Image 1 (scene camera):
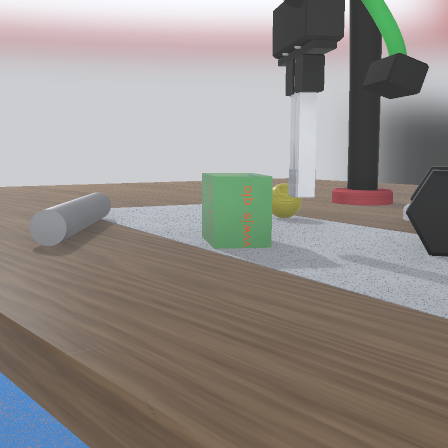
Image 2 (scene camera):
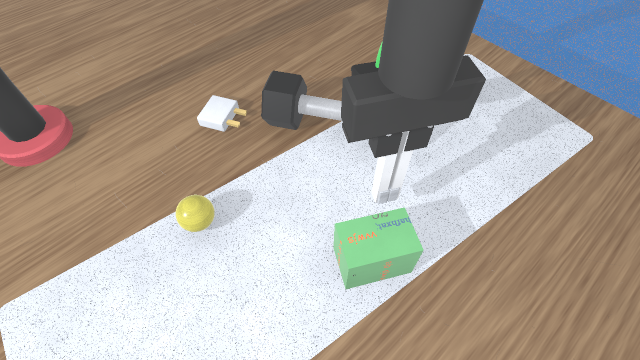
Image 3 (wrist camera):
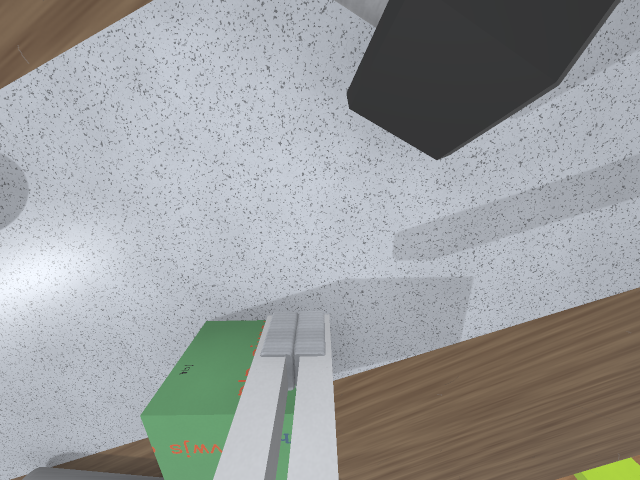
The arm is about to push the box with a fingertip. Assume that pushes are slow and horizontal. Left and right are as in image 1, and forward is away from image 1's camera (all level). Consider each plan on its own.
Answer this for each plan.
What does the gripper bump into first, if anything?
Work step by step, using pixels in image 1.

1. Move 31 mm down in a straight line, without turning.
Path of the gripper's tip: (301, 196) to (300, 234)
Height above the table: 40 mm to 9 mm
Nothing is in the way.
Answer: Nothing

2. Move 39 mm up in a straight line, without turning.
Path of the gripper's tip: (301, 196) to (302, 147)
Height above the table: 40 mm to 79 mm
Nothing is in the way.
Answer: Nothing
